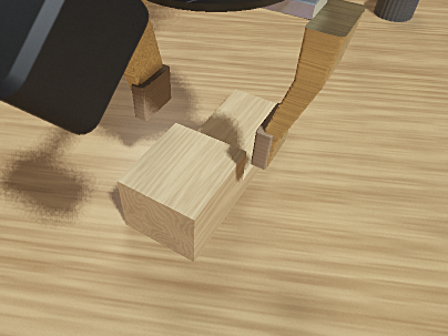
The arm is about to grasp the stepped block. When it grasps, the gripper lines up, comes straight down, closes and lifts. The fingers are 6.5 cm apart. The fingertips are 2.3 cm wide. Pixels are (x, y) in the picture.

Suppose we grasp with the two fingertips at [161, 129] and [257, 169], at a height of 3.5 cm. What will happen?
It's held firmly, and lifts cleanly.
